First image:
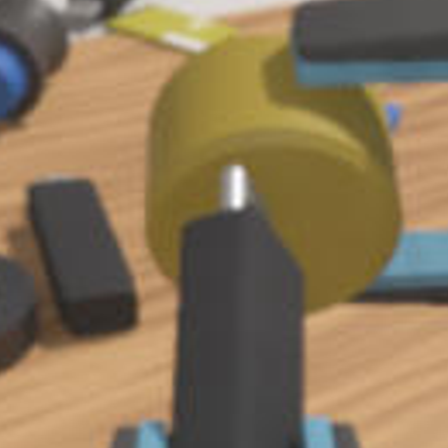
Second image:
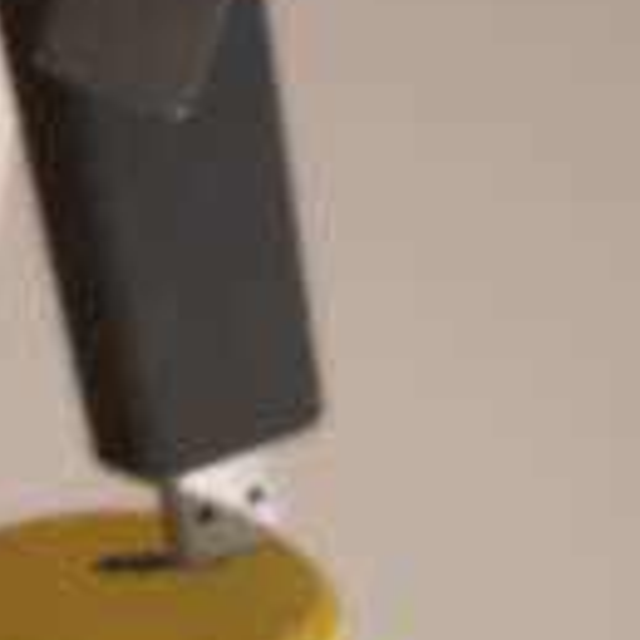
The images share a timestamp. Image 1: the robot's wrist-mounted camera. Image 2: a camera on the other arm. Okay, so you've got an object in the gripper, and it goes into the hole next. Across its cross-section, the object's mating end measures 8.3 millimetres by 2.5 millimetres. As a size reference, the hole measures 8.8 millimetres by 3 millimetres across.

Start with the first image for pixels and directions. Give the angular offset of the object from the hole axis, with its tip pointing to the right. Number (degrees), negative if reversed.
3
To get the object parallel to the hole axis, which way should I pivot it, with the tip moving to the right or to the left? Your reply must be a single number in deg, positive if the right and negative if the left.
-3
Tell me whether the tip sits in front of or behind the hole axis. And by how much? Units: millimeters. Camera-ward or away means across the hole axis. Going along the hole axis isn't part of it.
in front, 4.5 mm
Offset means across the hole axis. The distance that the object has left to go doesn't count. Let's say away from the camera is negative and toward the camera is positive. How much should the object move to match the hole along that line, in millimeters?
-4.5 mm
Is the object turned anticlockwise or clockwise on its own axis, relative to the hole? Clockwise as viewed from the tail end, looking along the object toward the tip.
anticlockwise
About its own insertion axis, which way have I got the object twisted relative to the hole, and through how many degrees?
Counterclockwise, through 26 degrees.
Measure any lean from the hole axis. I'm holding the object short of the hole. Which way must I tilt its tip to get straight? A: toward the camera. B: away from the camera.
B
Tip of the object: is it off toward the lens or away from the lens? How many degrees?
Toward the lens, 9°
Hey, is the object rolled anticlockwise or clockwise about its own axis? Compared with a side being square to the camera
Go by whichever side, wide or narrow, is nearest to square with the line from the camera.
anticlockwise
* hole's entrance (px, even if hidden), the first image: (246, 219)
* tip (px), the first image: (246, 191)
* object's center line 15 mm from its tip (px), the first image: (243, 318)
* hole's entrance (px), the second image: (159, 562)
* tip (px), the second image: (229, 550)
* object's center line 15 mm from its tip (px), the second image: (186, 313)
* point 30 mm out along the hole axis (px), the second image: (142, 39)
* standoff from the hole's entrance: 0.7 mm
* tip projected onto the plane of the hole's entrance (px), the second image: (229, 559)
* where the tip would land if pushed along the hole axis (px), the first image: (246, 186)
